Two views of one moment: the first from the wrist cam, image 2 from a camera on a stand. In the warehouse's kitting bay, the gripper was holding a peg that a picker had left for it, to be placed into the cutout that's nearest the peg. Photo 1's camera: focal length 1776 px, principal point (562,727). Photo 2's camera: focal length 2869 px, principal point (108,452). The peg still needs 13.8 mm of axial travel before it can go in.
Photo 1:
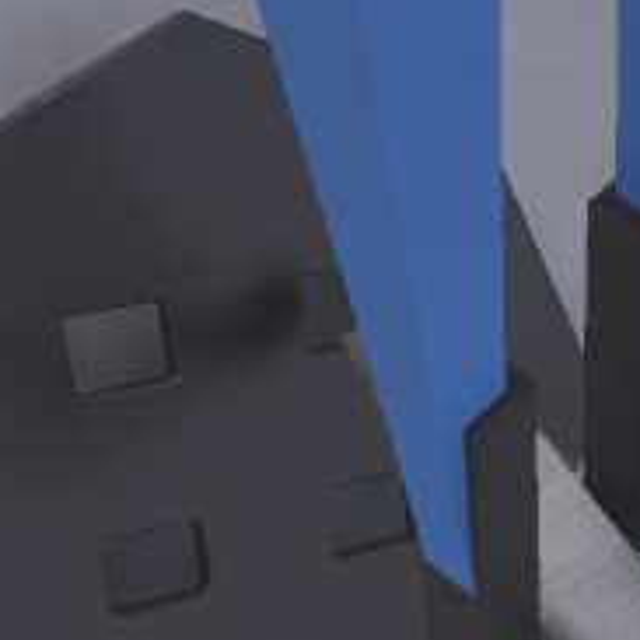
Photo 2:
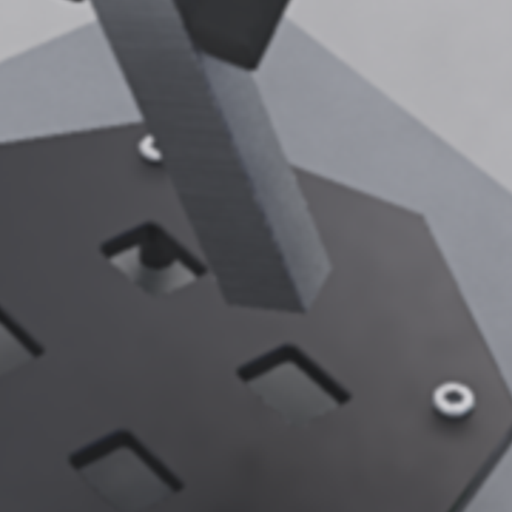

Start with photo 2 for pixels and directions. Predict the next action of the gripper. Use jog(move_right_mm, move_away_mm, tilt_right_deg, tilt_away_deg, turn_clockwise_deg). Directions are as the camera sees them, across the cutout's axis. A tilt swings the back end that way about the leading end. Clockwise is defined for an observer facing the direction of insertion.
jog(2.3, -0.8, 20, 3, 26)
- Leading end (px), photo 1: (397,339)
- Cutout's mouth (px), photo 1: (351,307)
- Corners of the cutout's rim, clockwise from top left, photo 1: (300,277), (391,261), (399,336), (310,354)
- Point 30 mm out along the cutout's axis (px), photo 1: (499,345)
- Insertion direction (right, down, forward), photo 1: [-0.56, -0.30, 0.77]
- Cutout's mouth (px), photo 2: (293,383)
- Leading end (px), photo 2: (278,285)
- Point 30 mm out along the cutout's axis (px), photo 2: (307,176)
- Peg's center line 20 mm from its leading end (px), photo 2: (221,151)
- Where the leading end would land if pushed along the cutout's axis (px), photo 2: (273,377)
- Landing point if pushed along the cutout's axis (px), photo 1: (334,322)
